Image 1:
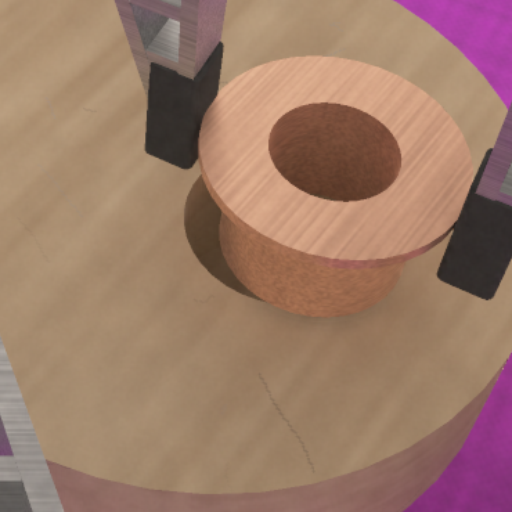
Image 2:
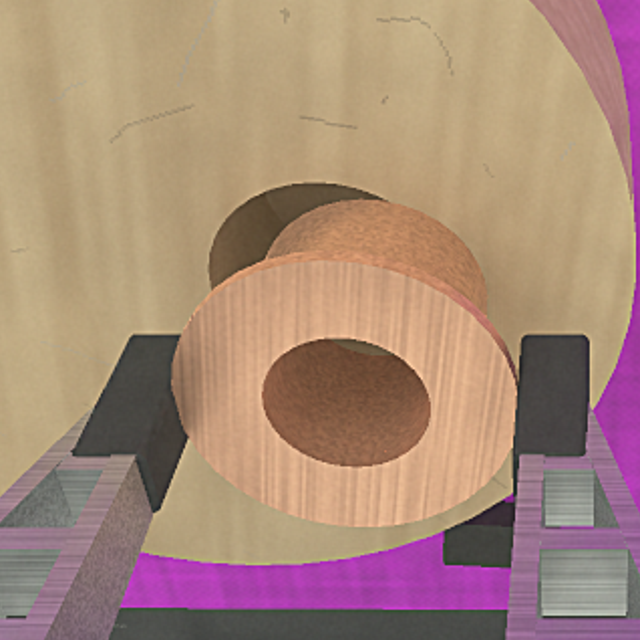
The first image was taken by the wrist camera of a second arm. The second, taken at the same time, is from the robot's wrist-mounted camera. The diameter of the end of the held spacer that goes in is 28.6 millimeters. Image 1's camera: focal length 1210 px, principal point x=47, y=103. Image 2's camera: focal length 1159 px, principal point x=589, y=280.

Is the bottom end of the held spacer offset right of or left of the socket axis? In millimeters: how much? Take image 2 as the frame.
Right, 6 mm

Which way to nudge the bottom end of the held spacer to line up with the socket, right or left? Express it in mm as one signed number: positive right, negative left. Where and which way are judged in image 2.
-6

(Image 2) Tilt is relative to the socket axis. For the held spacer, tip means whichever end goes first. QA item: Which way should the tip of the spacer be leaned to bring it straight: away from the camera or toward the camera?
The tip should be leaned 2° toward the camera.

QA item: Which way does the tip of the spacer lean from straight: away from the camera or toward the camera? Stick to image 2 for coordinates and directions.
The tip leans 2° away from the camera.

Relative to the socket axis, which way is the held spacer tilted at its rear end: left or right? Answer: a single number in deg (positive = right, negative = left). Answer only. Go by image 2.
-1
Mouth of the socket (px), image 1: x=280, y=222
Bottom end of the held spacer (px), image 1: x=311, y=239
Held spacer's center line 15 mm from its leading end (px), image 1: x=327, y=177
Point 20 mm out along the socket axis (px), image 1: x=297, y=140
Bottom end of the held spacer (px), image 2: x=375, y=296
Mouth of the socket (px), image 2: x=331, y=286
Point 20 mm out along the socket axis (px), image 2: x=299, y=391
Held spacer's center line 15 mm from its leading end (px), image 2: x=355, y=371
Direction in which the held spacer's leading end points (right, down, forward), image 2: [0.00, -0.56, 0.83]
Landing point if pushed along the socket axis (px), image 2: x=376, y=293
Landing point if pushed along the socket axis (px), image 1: x=310, y=242

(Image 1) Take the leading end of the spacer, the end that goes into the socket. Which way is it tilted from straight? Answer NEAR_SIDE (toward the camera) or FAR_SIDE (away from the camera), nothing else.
NEAR_SIDE
